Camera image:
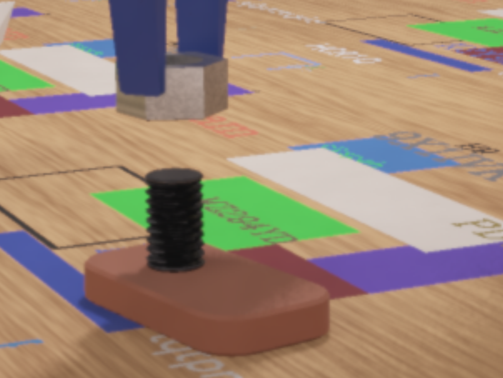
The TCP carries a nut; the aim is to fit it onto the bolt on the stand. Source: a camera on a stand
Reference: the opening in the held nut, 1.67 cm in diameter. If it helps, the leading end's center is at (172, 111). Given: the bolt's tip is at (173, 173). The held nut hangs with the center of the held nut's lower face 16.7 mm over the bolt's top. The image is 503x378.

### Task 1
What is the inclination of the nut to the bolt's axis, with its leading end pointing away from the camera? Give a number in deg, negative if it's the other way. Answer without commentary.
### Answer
0
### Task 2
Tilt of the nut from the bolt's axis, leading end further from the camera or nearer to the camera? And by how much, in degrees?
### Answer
0°
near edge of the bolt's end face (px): (174, 180)
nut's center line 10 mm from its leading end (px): (171, 73)
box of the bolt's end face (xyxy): [146, 167, 201, 180]
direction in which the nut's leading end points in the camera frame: [0.02, 0.99, 0.13]
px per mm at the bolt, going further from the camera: 0.9
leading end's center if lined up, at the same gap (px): (172, 111)
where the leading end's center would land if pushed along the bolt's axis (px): (173, 173)
